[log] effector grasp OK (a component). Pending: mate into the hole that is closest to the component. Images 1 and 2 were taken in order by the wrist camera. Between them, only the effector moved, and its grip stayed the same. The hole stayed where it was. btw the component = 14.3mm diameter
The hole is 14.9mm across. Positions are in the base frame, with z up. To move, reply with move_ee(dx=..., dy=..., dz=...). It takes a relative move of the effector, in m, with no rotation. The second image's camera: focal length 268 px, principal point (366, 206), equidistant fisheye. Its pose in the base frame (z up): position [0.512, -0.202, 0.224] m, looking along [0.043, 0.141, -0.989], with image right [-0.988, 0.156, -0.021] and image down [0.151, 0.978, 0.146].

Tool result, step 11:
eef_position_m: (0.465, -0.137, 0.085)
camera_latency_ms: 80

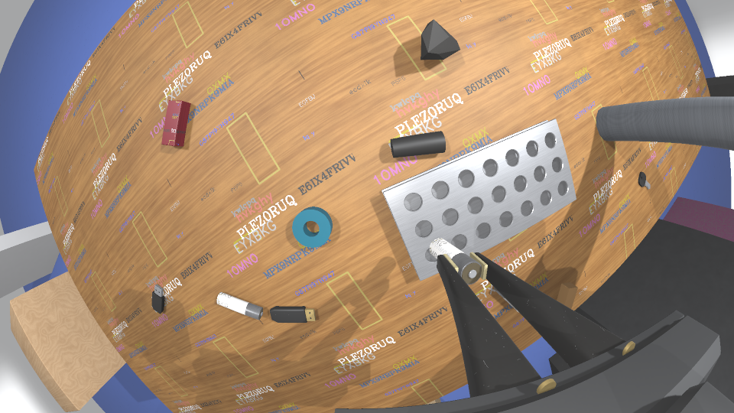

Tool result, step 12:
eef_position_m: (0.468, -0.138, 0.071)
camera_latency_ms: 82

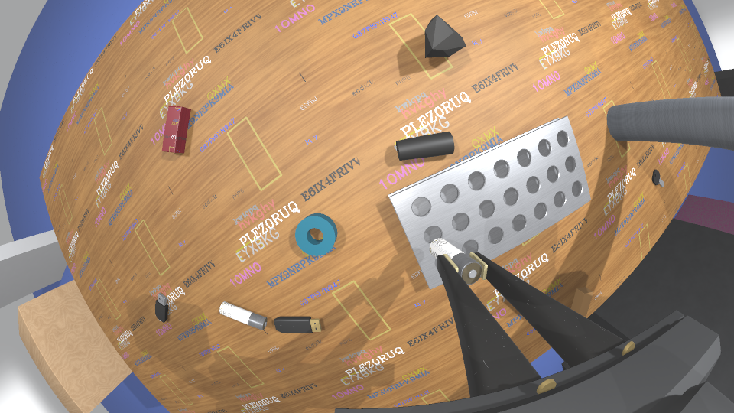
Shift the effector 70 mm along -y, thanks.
move_ee(dx=0.000, dy=-0.070, dz=0.000)
